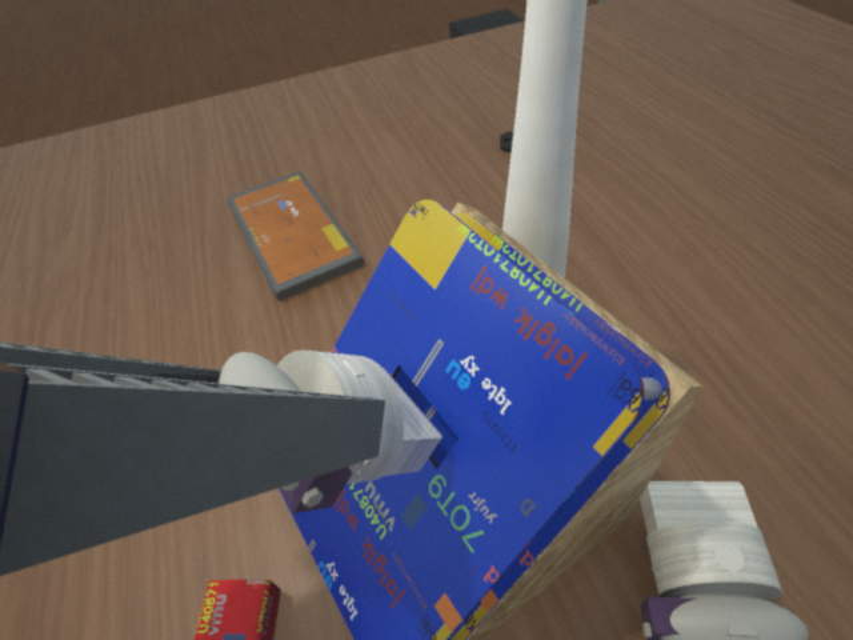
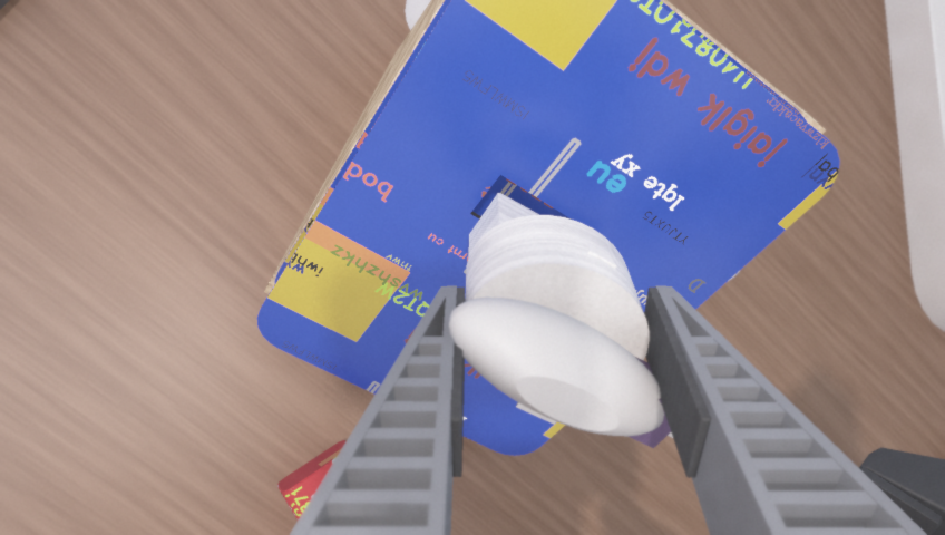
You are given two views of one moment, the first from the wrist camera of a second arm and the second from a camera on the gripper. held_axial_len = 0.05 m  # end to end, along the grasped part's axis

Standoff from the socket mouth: 6.0 mm
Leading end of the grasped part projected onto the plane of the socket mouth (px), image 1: (416, 414)
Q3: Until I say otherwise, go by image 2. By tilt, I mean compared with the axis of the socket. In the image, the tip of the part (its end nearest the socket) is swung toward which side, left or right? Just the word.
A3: left
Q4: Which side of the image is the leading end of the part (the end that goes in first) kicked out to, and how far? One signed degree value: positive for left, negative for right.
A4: 2°
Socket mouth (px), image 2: (540, 228)
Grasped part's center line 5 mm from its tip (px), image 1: (389, 416)
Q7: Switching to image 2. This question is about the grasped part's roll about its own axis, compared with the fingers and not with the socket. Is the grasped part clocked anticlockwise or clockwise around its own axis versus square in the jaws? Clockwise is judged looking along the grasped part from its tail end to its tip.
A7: Clockwise
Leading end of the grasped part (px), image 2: (541, 242)
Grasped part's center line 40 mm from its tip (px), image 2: (561, 362)
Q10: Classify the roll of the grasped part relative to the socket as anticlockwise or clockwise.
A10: Anticlockwise
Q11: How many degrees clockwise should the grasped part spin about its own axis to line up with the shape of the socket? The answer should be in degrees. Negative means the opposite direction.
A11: 3
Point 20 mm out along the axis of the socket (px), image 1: (363, 418)
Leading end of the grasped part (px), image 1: (402, 415)
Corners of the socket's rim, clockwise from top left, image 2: (500, 174), (608, 242), (575, 277), (470, 213)
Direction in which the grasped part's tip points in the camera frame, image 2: [0.01, -0.53, 0.85]
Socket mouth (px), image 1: (417, 414)
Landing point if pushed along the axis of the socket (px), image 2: (539, 228)
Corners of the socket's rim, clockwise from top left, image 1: (398, 364), (459, 438), (436, 469), (380, 394)
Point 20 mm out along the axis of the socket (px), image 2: (545, 279)
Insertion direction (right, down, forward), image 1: [0.67, 0.09, 0.73]
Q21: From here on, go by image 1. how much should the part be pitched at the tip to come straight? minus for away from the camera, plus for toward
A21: +2°
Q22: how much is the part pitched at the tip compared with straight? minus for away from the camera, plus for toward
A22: -2°
